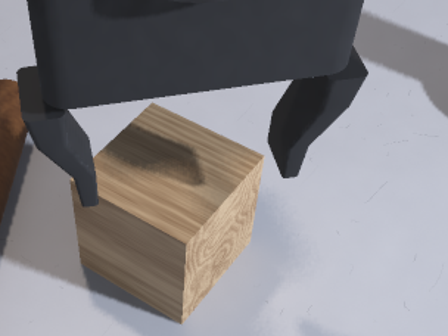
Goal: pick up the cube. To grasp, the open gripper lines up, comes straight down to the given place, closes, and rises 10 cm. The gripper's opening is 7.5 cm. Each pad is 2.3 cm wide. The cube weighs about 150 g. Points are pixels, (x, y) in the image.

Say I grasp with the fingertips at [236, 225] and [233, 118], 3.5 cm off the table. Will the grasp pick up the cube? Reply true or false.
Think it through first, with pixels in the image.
Way in: a finger hits the cube at [216, 186].
Answer: false
